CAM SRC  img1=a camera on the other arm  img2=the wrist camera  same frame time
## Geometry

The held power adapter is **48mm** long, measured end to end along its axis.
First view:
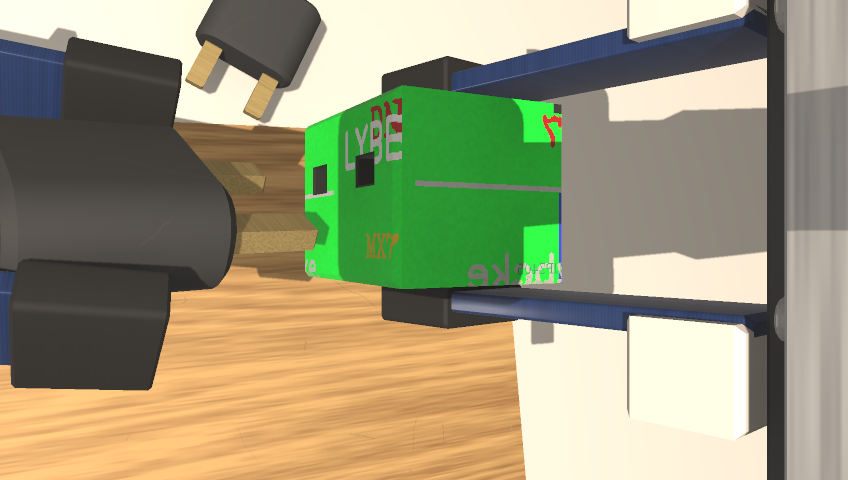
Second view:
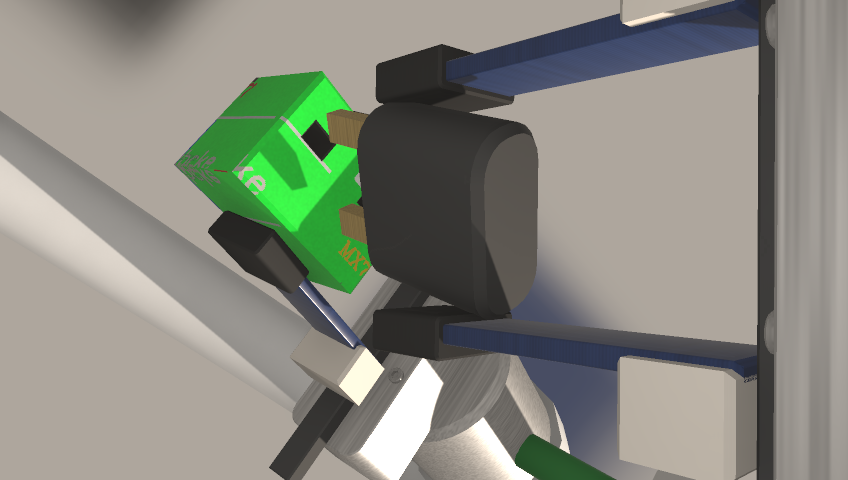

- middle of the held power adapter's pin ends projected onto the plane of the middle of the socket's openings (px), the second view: (317, 171)
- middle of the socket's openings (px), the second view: (346, 173)
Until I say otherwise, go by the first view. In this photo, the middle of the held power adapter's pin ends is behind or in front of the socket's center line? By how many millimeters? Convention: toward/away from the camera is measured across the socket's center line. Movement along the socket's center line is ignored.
behind, 6 mm
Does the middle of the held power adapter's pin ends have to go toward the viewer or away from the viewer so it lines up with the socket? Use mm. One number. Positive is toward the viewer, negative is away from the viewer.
6
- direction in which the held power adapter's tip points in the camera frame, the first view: [0.78, -0.03, 0.63]
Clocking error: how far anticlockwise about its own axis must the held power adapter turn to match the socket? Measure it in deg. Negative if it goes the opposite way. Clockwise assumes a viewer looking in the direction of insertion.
29
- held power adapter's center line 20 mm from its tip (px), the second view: (403, 193)
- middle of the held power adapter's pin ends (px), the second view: (339, 173)
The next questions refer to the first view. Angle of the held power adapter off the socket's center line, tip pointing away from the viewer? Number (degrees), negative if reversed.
10
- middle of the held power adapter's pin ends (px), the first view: (283, 203)
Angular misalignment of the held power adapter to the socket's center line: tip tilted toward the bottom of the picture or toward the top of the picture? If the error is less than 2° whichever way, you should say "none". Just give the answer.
none
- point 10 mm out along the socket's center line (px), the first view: (288, 172)
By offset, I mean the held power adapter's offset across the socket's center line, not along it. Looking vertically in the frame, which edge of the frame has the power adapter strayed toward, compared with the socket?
The bottom edge
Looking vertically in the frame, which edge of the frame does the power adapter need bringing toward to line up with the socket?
The top edge
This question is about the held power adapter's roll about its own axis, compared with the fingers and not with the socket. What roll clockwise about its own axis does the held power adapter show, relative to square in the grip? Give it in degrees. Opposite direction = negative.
-23
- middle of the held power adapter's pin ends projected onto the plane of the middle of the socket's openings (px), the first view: (328, 204)
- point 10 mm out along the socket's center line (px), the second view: (371, 176)
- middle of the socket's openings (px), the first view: (340, 175)
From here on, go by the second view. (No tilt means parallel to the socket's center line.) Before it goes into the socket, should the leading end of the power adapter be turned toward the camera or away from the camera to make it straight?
away
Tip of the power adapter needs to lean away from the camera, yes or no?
Yes
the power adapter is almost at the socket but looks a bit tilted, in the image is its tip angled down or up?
its tip is angled up.
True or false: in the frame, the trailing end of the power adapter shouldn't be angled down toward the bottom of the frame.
True
